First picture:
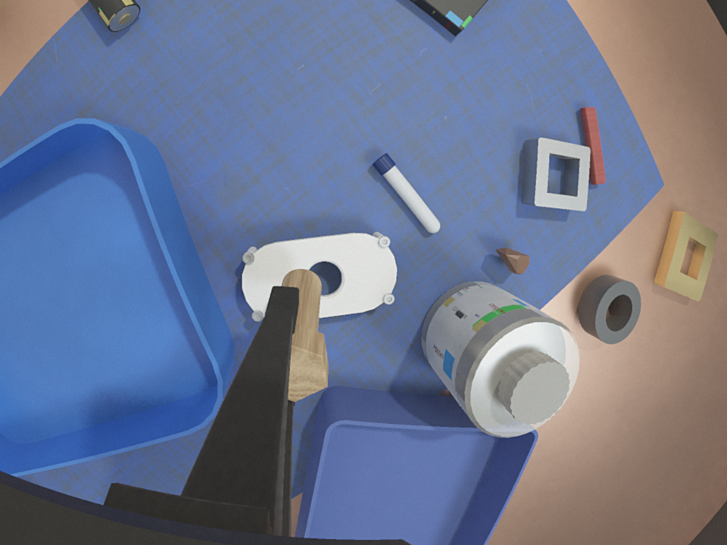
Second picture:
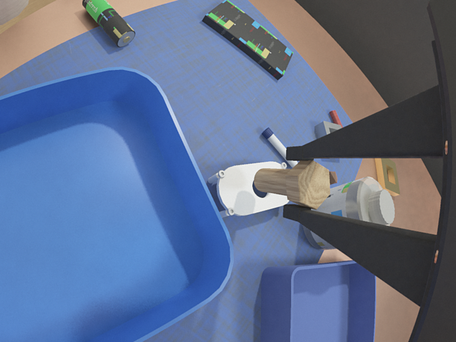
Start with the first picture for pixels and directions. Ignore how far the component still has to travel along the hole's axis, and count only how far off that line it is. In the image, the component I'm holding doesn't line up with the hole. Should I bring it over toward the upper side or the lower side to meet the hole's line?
lower

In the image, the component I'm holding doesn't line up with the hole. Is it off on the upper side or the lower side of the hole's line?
upper

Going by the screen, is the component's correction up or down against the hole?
The correction is down on the screen.

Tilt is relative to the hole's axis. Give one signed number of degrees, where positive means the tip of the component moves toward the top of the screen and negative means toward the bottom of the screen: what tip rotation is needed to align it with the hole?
-18

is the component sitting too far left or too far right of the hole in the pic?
too far left

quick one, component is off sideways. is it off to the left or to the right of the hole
to the left

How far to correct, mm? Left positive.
-12 mm

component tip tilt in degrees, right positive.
6

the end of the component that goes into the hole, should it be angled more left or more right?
left

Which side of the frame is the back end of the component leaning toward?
Left
